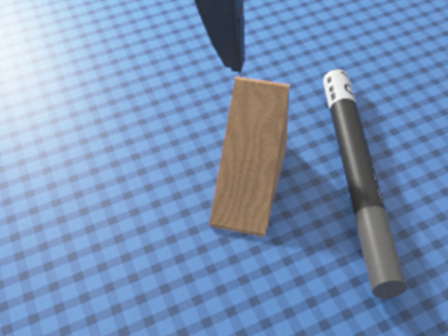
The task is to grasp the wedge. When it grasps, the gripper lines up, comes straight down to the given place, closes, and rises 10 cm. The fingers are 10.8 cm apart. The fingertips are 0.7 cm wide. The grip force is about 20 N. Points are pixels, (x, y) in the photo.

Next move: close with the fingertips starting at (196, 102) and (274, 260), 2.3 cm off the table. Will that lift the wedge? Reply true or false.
false
